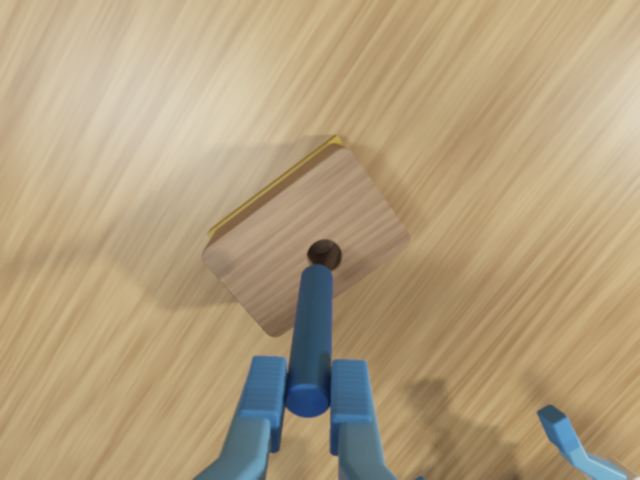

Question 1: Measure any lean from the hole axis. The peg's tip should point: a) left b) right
a
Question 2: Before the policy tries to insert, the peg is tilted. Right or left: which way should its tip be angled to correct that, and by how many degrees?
Left, 9 degrees
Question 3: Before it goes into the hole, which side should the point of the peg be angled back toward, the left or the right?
It should be angled back toward the left.
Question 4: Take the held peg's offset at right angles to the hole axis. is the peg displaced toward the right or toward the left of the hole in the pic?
toward the left
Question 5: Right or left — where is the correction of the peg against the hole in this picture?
Right
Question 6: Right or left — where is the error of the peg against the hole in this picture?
Left
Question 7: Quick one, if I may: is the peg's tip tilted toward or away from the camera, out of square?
Toward
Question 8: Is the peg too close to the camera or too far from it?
Too close
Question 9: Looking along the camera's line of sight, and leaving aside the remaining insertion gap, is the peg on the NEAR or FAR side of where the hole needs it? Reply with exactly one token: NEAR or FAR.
NEAR
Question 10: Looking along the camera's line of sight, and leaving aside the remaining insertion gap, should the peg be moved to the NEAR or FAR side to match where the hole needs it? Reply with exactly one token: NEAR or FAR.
FAR
